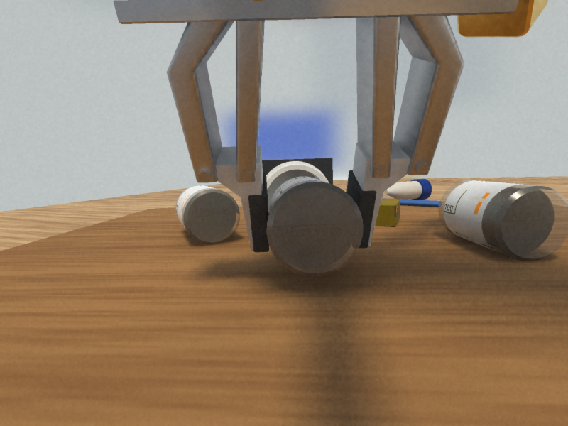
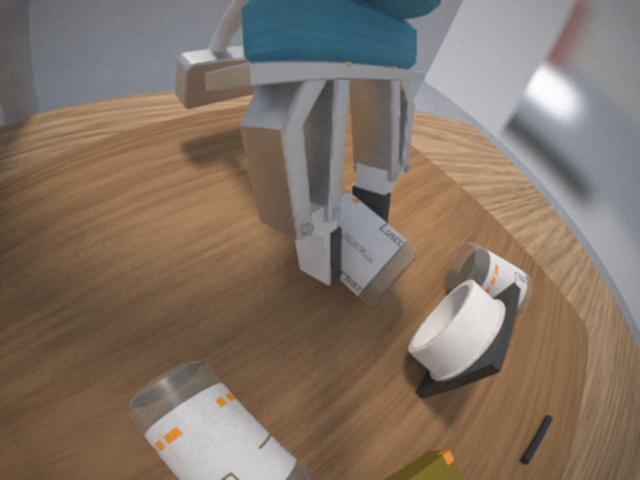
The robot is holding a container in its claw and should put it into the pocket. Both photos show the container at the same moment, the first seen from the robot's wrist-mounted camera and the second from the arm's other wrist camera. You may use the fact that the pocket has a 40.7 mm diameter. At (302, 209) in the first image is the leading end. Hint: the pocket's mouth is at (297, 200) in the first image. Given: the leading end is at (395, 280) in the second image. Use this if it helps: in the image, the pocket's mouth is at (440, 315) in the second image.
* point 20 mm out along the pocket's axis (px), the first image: (299, 204)
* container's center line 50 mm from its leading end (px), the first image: (313, 227)
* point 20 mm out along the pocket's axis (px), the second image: (412, 289)
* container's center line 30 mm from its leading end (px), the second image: (351, 240)
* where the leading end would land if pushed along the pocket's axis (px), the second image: (438, 318)
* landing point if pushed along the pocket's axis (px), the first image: (299, 202)
